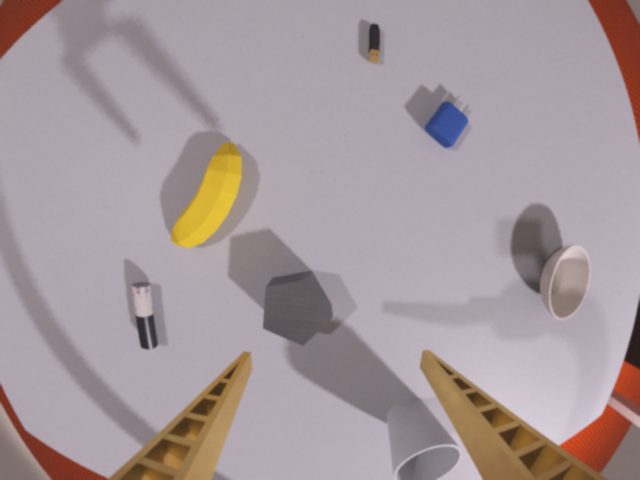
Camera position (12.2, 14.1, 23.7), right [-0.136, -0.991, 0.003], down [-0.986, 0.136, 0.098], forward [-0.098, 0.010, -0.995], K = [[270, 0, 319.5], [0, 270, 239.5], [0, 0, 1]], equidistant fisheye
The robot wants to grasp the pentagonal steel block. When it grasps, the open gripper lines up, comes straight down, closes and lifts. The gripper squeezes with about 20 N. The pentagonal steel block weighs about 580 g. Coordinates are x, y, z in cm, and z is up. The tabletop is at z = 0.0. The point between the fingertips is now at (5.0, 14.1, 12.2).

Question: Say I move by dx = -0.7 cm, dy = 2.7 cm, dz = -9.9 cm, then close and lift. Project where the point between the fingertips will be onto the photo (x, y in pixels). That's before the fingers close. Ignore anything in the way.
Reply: (299, 311)

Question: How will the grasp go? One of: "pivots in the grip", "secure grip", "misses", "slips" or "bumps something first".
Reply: secure grip
